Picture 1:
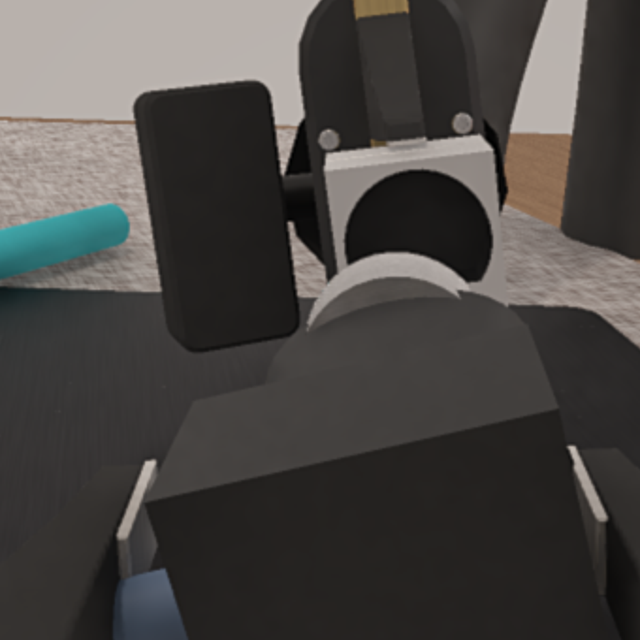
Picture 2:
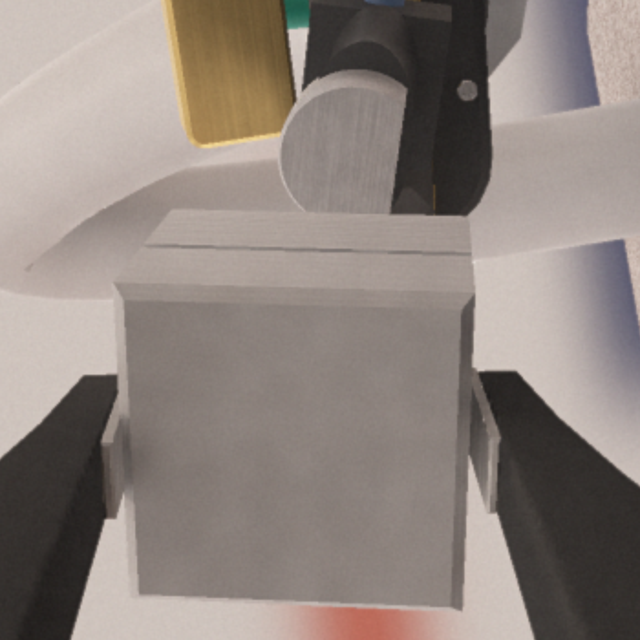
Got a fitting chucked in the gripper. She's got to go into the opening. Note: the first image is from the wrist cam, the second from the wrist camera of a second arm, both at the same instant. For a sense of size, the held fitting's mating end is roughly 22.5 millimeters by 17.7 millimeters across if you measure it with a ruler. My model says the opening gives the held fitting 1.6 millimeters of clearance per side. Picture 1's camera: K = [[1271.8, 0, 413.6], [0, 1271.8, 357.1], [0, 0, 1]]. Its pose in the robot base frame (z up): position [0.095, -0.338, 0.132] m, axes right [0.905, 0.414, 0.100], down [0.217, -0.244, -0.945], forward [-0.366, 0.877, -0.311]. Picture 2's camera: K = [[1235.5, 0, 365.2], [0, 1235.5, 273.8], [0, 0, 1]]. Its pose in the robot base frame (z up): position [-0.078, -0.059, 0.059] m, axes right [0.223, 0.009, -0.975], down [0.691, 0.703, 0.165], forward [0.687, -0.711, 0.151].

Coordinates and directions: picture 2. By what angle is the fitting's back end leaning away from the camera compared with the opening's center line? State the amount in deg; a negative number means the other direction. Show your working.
Tip at (353, 159)
50 mm back along its center line: (371, 90)
If it were straight, that would be at (371, 101)
The difference has a component of 10.0 px toward the camera
At about 5.39 px/mm, that's 10.0 / 5.39 = 1.9 mm
Its back end leans asin(1.9 / 50) = 2° that way, so its tip points away from the camera
So: -2

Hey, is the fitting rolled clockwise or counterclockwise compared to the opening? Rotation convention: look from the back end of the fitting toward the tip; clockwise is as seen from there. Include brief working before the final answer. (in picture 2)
Across its tip, its midline runs from (296, 151) to (409, 167)
Matched to the opening, that would run from (296, 158) to (410, 160)
So it's rolled about 7° counterclockwise
So: counterclockwise

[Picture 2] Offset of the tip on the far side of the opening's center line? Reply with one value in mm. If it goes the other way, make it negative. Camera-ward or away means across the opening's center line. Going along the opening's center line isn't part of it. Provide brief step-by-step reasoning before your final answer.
Tip at (353, 159), opening at (319, 351)
Gap along the axis ≈ 62.1 mm
Pushed straight in, it lands at (311, 295)
Its miss has a component of 51.8 px toward the camera
Scale that way ≈ 9.45 px/mm
Offset = 51.8 / 9.45 = 5.5 mm
So: -5.5

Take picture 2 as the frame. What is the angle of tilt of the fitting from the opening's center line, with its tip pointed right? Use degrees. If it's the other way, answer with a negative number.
1

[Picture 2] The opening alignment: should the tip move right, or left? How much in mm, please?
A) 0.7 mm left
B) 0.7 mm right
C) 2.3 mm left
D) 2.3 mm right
D

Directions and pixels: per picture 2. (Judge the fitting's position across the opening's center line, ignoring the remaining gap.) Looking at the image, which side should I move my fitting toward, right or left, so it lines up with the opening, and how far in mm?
Right, 2.3 mm
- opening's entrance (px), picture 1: (418, 243)
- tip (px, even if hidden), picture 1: (397, 339)
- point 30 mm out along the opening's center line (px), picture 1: (429, 282)
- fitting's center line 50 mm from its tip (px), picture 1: (396, 494)
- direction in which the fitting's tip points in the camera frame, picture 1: [-0.01, -0.28, 0.96]
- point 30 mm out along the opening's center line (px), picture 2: (342, 263)
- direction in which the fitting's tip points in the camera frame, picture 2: [-0.06, 0.34, -0.94]
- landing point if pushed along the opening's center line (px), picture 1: (383, 243)

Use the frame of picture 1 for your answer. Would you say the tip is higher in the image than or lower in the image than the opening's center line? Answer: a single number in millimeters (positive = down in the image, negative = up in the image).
-0.2
